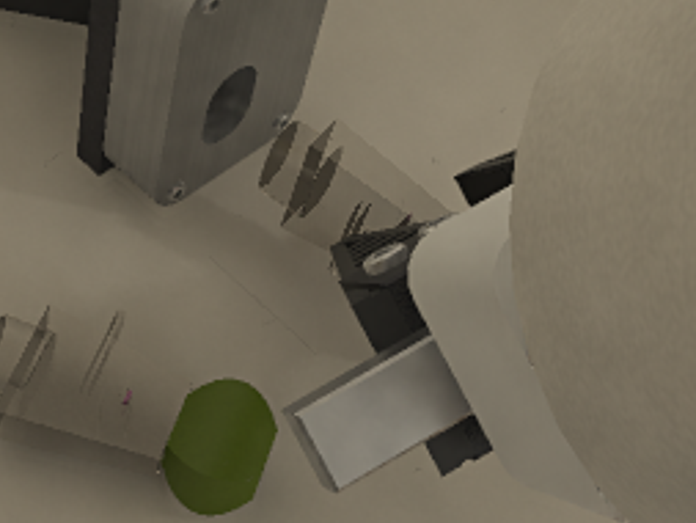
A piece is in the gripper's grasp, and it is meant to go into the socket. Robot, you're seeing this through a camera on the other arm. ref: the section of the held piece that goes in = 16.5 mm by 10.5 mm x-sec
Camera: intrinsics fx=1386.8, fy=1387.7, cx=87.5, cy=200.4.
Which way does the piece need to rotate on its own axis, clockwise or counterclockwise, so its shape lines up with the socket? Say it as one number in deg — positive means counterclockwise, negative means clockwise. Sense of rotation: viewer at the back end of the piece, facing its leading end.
3
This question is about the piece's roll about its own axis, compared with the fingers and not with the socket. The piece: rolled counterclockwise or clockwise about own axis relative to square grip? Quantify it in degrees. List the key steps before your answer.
Across its leading end, its midline runs from (262, 169) to (293, 140)
Square in the fingers, that would run from (261, 174) to (294, 134)
So it's rolled about 19° clockwise
Answer: 19 degrees clockwise
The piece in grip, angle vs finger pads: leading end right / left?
Left
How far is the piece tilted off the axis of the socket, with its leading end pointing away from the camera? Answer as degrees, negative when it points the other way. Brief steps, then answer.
Leading end at (278, 154)
20 mm back along its center line: (371, 215)
If it were straight, that would be at (360, 223)
The difference has a component of 4.3 px away from the camera
At about 1.7 px/mm, that's 4.3 / 1.7 = 2.5 mm
Its back end leans asin(2.5 / 20) = 7° that way, so its leading end points toward the camera
Answer: -7
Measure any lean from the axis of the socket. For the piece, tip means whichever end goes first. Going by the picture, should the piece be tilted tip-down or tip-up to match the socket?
tip-up
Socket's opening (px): (229, 105)
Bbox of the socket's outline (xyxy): [202, 66, 256, 144]
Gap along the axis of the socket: 13.7 mm
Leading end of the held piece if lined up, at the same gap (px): (282, 150)
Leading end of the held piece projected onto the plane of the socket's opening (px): (225, 110)
